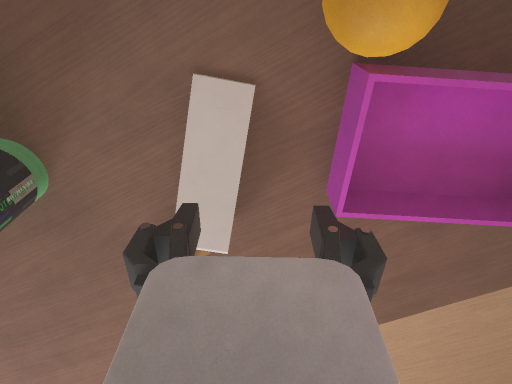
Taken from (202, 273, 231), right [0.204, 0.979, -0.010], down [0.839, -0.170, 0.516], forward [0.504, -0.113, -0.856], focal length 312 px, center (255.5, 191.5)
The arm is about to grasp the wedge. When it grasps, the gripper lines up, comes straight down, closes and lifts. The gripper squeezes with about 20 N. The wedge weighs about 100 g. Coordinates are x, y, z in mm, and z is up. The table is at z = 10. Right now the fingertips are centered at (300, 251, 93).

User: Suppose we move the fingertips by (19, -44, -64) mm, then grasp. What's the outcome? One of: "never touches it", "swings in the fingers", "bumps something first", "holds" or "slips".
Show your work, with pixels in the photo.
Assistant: Open fingertips: (165, 198) and (244, 200)
Their height above the table: 19 mm
Way in: clear.
The fingers overlap it by 19 mm from their tips.
Width at the pads: 45 mm
Once gripped, the pads press on it about 10° from head-on.
Weight: about 100 g
Center of mass: (210, 184), 12 mm horizontally from the middle of where it's gripped
The pads can hold that.
Answer: holds

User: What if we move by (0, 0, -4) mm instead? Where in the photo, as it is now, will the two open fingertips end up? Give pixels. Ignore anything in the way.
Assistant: (201, 213) and (310, 215)

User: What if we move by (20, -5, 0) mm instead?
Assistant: (201, 247) and (306, 249)

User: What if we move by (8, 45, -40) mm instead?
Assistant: (279, 181) and (373, 182)

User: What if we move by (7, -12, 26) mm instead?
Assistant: (172, 263) and (296, 265)

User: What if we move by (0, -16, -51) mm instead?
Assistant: (189, 178) and (277, 180)
